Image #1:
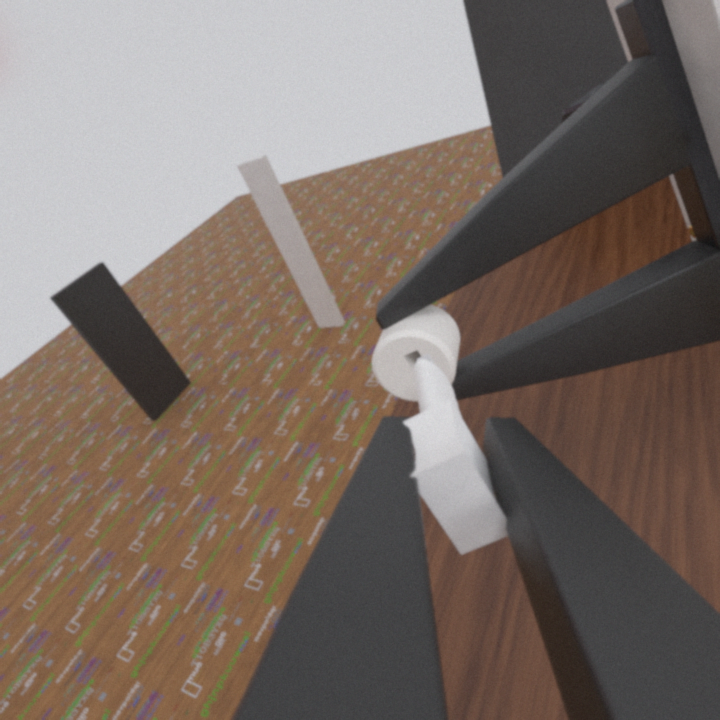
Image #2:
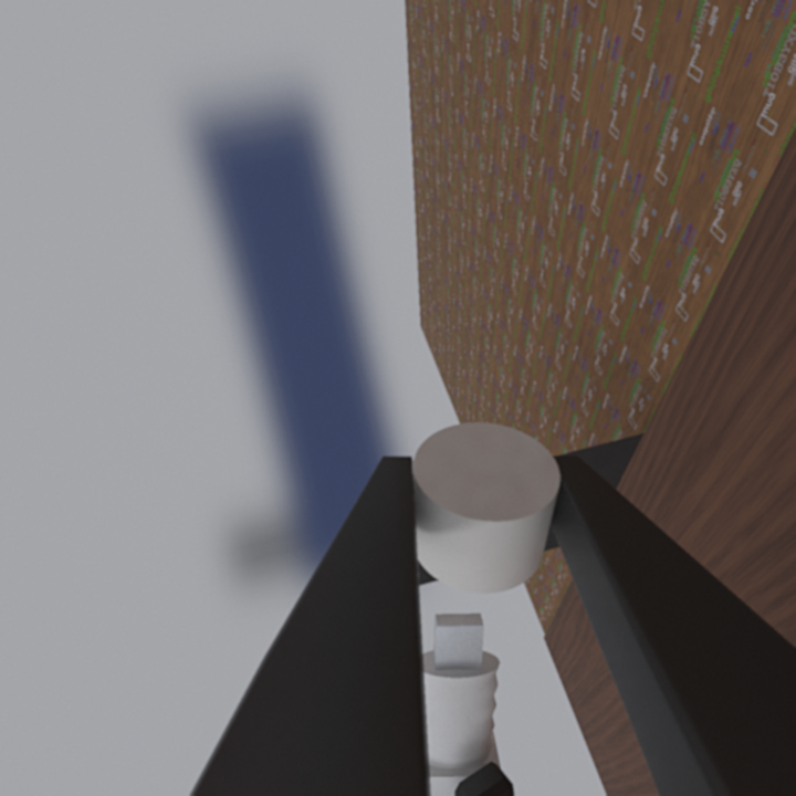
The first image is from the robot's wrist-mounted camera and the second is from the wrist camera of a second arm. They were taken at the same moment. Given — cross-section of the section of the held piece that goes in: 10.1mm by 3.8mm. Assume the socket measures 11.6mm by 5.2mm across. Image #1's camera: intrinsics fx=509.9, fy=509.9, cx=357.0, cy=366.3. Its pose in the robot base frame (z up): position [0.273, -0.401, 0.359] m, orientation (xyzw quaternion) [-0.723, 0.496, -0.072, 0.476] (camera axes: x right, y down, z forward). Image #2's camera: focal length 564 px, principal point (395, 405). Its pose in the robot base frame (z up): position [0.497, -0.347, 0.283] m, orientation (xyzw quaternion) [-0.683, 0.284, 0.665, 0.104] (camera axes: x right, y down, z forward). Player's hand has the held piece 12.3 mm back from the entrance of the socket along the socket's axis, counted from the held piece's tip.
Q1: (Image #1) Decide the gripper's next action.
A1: Tilt the held piece's rear end 11 degrees left and 9 degrees away from the camera, pivoting on its tip. Move the held piece 3.5 mm left and 8.0 mm away from the camera. Then push it straight in.
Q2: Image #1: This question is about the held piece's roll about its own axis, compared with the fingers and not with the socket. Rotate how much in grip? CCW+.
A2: -31°
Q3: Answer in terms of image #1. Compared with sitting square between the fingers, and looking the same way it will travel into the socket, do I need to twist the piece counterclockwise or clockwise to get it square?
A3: clockwise
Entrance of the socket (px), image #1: (419, 366)
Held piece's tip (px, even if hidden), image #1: (430, 369)
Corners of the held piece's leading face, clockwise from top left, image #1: (417, 359), (428, 353), (443, 378), (432, 384)
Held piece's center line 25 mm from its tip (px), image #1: (440, 411)
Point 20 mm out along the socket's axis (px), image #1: (410, 401)
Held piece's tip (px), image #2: (458, 619)
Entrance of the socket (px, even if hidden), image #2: (477, 552)
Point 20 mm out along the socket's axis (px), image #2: (469, 608)
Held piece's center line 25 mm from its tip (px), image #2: (454, 704)
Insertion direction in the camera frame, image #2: [0.00, -0.81, -0.59]
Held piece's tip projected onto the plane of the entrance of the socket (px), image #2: (463, 583)
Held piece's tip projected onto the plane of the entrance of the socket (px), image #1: (434, 348)
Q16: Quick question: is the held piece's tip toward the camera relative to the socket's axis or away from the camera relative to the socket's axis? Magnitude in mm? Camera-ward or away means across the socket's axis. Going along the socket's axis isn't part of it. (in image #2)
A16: 8.5 mm toward
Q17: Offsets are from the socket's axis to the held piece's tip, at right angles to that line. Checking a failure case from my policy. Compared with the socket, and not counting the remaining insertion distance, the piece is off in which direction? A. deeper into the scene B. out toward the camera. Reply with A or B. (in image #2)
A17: B
